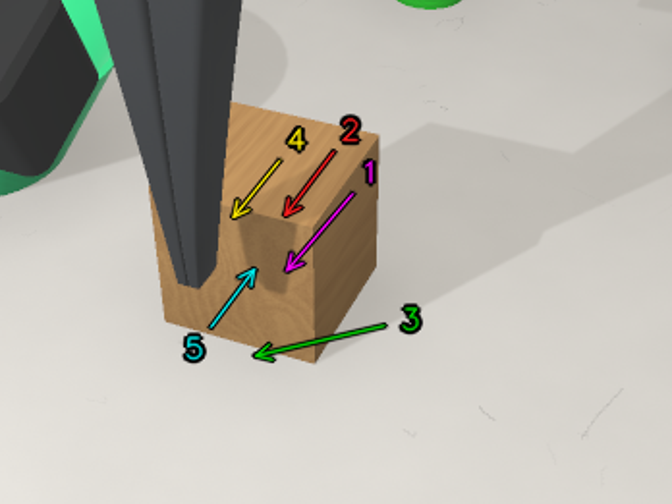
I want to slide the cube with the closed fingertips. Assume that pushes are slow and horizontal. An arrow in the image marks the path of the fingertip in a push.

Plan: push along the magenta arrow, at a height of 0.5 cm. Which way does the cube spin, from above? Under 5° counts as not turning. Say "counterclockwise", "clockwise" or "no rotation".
no rotation
